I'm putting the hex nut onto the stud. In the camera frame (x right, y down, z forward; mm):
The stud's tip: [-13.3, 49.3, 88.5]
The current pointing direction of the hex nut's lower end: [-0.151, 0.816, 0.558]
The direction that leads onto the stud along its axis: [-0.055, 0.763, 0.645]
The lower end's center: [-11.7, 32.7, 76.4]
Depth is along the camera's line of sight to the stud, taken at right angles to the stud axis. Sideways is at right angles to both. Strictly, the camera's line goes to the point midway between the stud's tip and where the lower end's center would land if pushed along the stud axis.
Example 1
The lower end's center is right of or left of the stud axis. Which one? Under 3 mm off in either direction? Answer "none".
none

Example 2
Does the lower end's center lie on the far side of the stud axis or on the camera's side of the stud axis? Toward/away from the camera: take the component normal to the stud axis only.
far side

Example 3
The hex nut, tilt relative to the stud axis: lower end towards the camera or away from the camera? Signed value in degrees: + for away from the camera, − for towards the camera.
-5

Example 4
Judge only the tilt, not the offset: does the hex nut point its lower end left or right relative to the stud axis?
left
